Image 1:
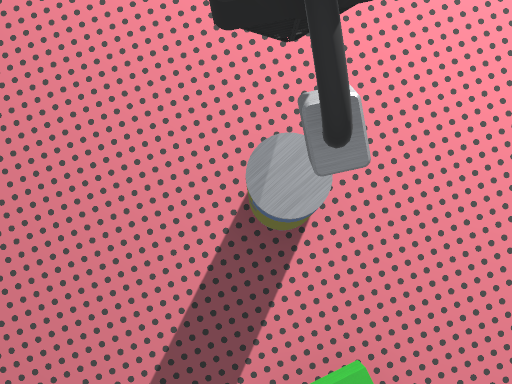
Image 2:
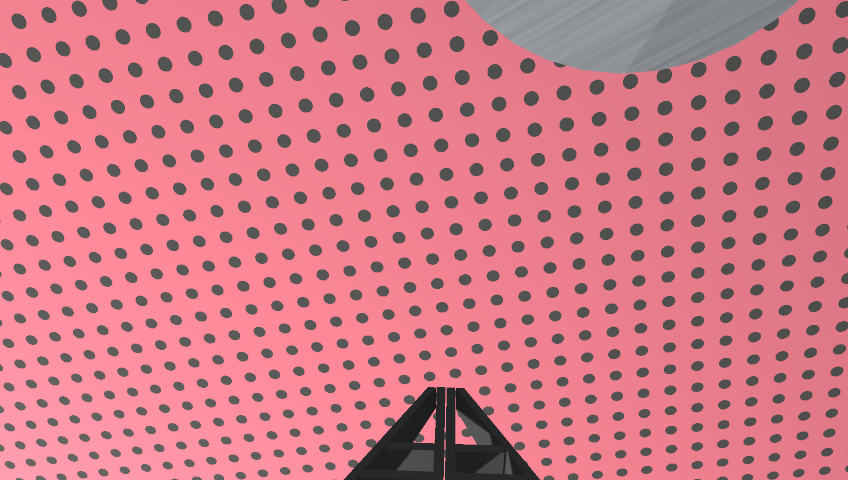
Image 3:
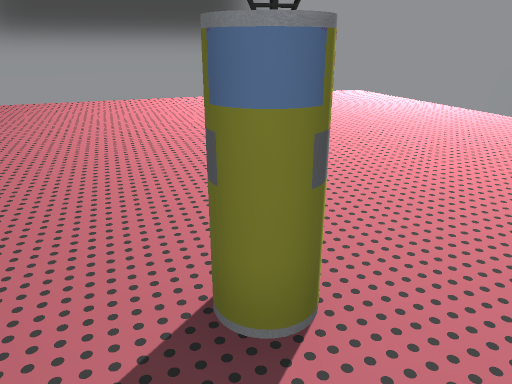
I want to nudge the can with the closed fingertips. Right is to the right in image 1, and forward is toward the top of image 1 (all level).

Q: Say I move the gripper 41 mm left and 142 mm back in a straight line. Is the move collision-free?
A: No.
